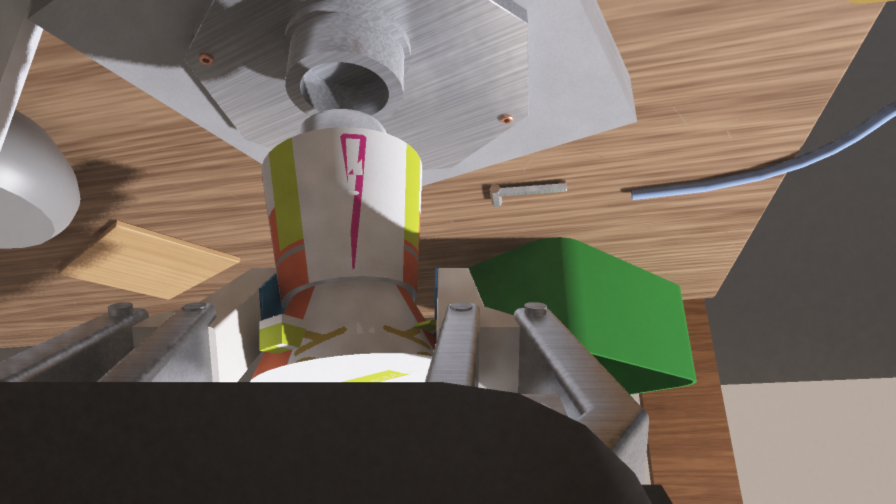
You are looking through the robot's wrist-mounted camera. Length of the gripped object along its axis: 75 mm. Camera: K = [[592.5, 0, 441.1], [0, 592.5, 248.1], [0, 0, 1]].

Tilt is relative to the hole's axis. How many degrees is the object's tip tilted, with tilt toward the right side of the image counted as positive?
-6°
